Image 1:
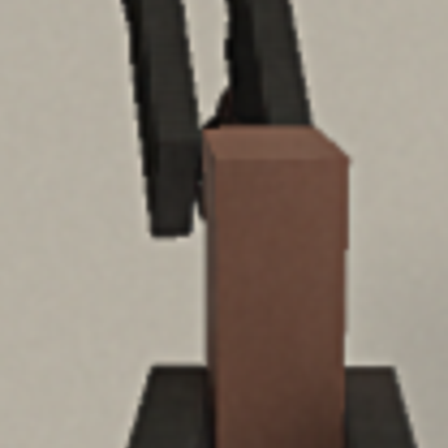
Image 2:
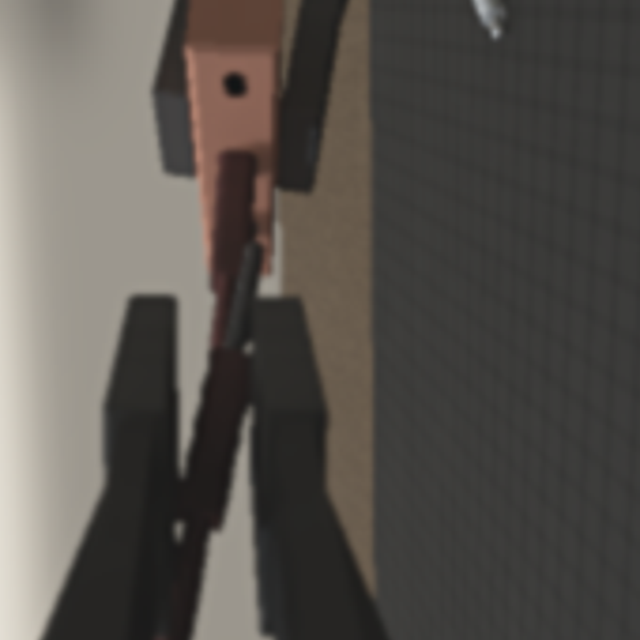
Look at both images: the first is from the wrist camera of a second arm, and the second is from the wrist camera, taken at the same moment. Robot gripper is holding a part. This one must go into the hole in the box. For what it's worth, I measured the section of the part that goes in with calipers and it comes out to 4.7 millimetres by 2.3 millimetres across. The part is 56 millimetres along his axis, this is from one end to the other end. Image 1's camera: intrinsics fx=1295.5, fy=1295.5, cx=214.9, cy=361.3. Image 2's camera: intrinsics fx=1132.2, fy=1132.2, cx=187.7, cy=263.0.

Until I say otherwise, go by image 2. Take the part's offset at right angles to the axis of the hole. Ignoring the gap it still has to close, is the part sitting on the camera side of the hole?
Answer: No
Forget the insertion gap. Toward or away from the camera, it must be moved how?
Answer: Toward the camera
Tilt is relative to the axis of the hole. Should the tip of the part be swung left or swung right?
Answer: It should be swung left.
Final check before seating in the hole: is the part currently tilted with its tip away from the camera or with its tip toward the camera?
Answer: It is tilted with its tip 3.3° away from the camera.
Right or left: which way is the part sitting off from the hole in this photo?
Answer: right
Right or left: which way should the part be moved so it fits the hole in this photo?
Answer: left
